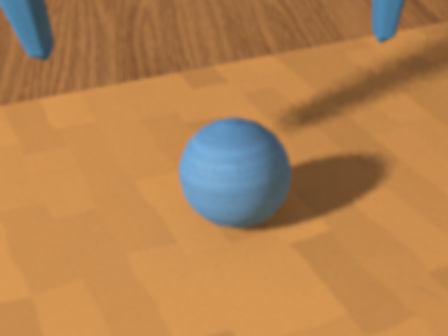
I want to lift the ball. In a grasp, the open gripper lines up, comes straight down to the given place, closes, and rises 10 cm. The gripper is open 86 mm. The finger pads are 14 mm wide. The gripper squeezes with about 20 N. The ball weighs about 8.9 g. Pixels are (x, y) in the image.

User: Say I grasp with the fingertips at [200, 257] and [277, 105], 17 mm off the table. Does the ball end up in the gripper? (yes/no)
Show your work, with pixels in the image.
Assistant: Way in: clear.
The fingers overlap it by 14 mm from their tips.
Width at the pads: 30 mm
Once gripped, the pads press on it about 10° from head-on.
Weight: about 8.9 g
Center of mass: [235, 173], 3 mm horizontally from the middle of where it's gripped
The pads can hold that.
Answer: yes
